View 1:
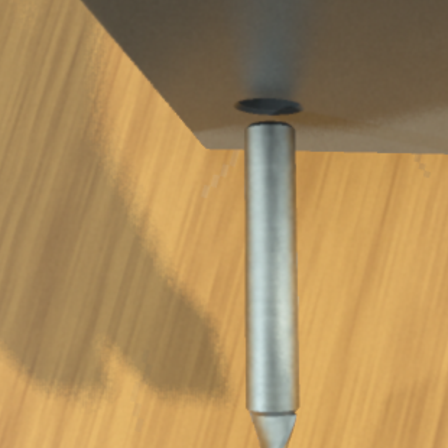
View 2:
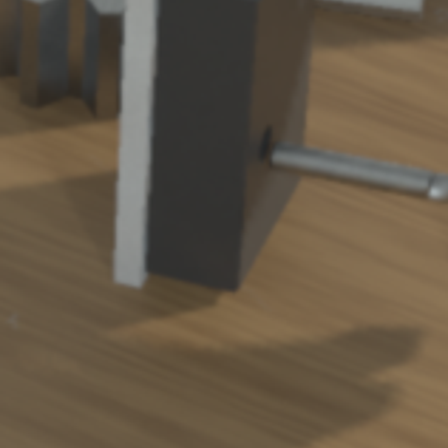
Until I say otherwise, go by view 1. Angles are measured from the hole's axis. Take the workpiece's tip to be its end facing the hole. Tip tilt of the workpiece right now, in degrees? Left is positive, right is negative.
+2.5°
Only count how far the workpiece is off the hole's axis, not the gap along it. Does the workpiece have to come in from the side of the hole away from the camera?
Yes
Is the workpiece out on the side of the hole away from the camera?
Yes
